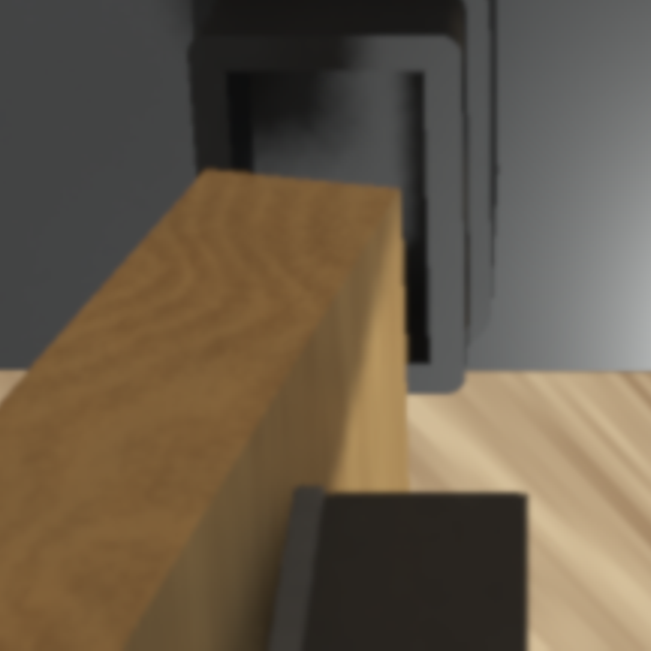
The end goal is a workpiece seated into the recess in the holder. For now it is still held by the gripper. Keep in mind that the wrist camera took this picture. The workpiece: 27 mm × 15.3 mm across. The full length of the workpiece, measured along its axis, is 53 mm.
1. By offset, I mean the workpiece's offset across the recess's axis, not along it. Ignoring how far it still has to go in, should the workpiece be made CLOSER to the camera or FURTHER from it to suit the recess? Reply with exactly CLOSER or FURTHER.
CLOSER

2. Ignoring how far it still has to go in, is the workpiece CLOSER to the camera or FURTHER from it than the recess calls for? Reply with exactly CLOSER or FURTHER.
FURTHER

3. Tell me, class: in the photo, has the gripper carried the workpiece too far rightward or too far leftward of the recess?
It has carried it too far rightward.

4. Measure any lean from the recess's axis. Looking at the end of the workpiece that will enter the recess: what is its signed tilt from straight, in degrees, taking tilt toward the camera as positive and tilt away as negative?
4°

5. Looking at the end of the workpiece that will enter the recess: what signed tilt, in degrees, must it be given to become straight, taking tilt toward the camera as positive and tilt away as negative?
-4°

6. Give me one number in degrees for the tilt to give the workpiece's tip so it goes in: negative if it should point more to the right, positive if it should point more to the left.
+11°
